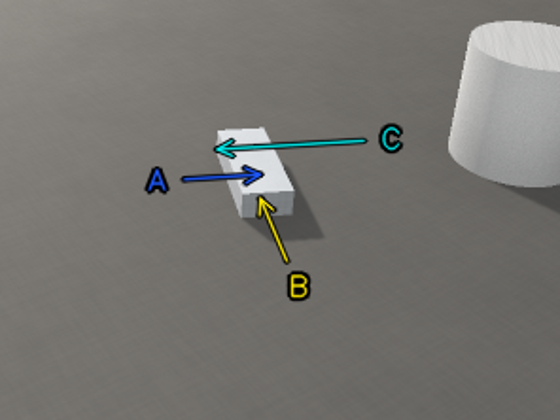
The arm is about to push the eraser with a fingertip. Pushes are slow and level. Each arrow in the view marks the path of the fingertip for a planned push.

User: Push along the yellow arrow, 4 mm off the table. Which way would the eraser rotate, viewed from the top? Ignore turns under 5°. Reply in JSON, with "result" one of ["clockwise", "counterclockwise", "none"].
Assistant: {"result": "none"}

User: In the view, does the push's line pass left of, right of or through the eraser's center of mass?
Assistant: Through it

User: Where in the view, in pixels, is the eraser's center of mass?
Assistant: (252, 170)

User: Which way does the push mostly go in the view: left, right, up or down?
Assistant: up
